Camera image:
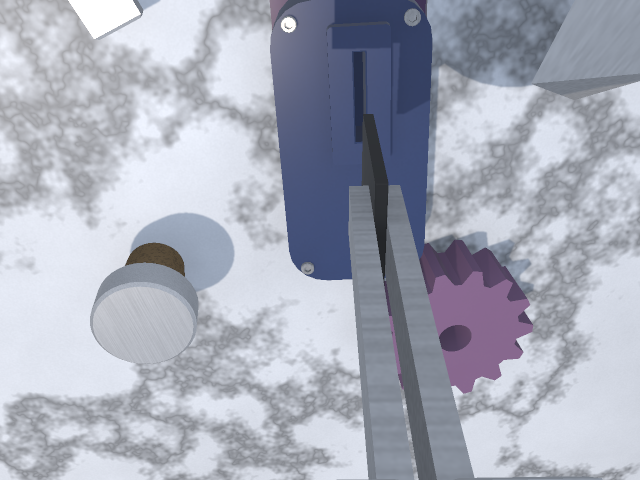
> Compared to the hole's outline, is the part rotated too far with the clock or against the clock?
with
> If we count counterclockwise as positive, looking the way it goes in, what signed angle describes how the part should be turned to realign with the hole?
2°
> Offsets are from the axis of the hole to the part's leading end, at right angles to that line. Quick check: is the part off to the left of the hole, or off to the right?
It's off to the left.
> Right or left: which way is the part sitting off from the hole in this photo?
left
